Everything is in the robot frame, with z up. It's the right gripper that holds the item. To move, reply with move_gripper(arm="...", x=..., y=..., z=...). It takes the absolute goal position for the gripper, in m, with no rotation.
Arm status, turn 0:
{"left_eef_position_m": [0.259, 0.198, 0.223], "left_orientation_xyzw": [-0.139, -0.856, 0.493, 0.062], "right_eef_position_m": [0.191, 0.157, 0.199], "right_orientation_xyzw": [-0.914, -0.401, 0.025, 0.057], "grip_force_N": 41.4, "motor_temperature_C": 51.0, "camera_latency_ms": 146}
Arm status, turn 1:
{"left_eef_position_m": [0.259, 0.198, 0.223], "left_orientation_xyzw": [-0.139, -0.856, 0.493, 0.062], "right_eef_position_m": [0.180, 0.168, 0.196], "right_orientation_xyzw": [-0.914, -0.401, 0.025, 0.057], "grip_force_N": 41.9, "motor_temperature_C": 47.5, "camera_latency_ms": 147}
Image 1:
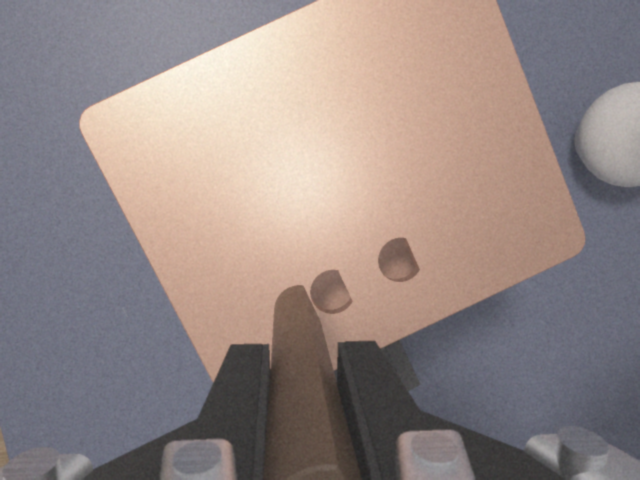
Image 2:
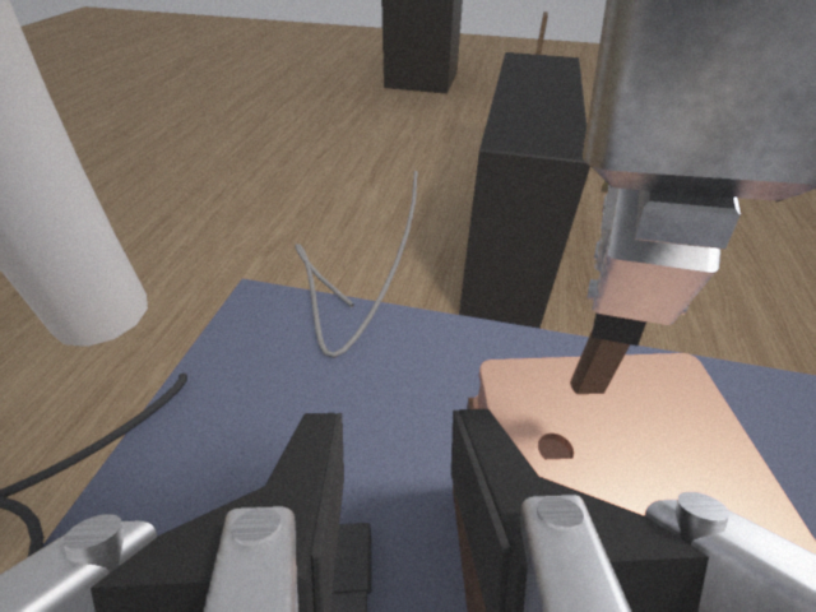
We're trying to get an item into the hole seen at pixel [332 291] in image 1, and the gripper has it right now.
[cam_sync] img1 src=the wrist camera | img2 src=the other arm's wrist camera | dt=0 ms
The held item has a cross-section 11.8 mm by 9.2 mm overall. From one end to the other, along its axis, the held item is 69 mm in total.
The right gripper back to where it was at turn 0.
move_gripper(arm="right", x=0.191, y=0.157, z=0.199)
